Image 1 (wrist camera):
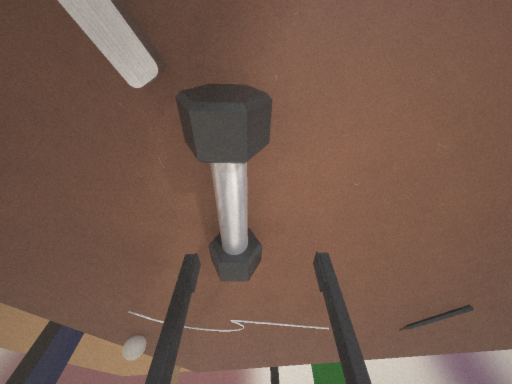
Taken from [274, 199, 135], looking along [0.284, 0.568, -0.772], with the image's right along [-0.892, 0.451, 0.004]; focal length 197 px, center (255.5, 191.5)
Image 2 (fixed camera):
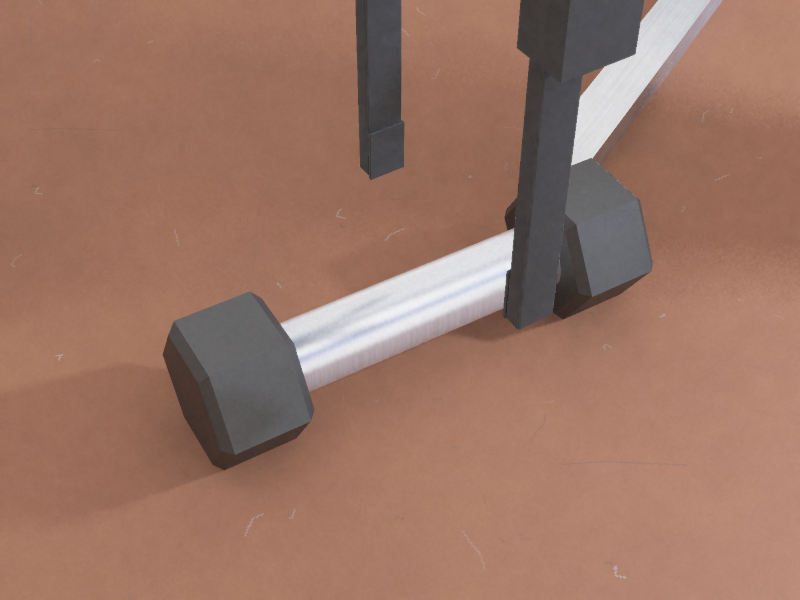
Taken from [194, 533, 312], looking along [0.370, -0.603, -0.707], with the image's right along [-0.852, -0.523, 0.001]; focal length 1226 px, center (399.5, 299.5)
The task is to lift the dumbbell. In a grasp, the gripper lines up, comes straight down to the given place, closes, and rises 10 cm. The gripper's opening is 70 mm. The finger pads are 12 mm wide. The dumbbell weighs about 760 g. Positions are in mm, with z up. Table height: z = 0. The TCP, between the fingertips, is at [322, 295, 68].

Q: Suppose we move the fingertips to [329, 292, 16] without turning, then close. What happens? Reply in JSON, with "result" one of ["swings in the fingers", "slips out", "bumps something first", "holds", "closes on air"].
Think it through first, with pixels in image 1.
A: Open fingertips: [203, 201] and [289, 200]
Their height above the table: 16 mm
Way in: clear.
The fingers overlap it by 18 mm from their tips.
Width at the pads: 23 mm
Once gripped, the pads press on it head-on.
Weight: about 760 g
Center of mass: [232, 205], 2 mm horizontally from the middle of where it's gripped
The pads can hold that.
Answer: {"result": "holds"}

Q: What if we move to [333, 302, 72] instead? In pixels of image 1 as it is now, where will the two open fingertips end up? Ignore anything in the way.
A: [191, 272] and [302, 271]

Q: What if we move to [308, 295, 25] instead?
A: [227, 202] and [319, 201]
